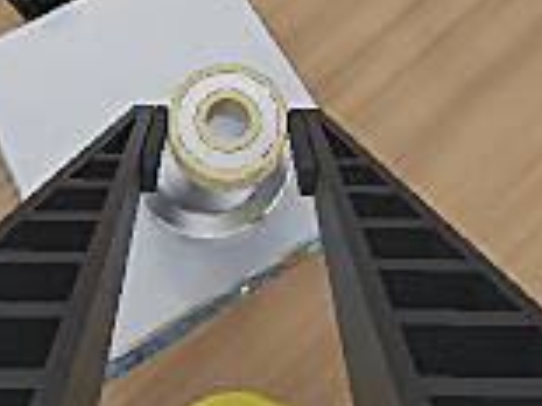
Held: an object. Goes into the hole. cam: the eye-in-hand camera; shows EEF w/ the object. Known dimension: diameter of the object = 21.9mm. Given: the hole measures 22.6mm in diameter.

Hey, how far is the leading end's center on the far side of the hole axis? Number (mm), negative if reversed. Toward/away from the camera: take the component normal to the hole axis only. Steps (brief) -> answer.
Leading end at [227, 134], hole at [209, 154]
Gap along the axis ≈ 9.5 mm
Pushed straight in, it lands at [228, 150]
Its miss has a component of 1.1 px away from the camera
Scale that way ≈ 4.9 px/mm
Offset = 1.1 / 4.9 = 0.2 mm
=> 0.2
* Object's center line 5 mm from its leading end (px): [227, 124]
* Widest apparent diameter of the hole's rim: 115 px
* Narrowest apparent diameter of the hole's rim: 109 px
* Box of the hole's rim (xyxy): [152, 101, 266, 210]
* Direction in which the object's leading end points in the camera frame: [-0.03, 0.49, 0.87]
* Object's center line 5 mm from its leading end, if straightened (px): [226, 124]
